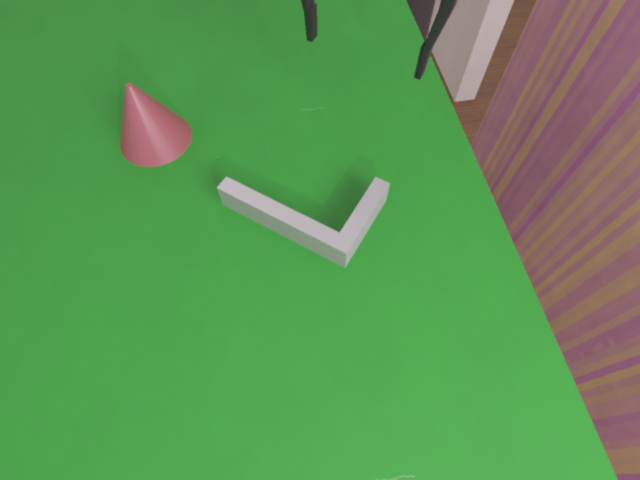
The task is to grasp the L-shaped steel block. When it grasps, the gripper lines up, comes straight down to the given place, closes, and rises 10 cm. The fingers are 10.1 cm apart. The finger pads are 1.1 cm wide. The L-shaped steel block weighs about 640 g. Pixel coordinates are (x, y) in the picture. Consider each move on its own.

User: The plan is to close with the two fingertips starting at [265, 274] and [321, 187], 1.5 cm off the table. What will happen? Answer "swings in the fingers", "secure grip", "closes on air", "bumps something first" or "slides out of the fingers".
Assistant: secure grip

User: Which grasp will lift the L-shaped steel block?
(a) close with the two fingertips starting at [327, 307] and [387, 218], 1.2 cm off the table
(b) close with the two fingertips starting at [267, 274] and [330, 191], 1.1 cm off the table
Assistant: (b)

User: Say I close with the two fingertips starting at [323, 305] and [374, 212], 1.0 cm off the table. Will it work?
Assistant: No

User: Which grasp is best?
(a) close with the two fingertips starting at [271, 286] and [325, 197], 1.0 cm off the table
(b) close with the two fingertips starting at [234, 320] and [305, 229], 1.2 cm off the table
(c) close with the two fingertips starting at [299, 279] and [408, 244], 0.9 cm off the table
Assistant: (a)

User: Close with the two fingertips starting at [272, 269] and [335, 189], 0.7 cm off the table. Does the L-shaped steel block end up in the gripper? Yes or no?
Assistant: Yes

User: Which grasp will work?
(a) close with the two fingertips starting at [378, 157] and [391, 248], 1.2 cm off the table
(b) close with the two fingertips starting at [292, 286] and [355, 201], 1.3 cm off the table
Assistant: (b)
